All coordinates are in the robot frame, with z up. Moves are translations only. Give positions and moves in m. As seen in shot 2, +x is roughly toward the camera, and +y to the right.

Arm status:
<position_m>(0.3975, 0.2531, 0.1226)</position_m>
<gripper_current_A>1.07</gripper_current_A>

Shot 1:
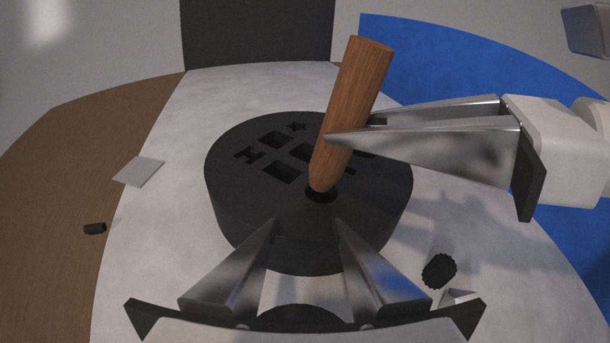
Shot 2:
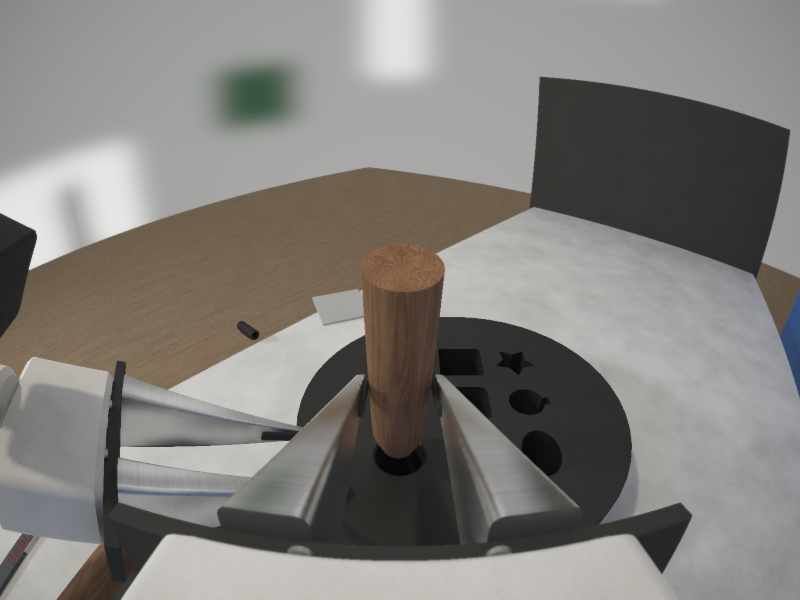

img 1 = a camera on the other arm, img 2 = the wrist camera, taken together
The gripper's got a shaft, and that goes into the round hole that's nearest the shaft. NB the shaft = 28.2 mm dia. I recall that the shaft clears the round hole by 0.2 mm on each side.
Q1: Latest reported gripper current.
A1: 1.07 A

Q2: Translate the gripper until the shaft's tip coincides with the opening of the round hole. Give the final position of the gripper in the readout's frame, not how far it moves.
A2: (0.3998, 0.2541, 0.1152)

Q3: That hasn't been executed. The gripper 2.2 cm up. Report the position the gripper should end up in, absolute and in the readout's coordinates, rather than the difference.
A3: (0.3975, 0.2531, 0.1446)
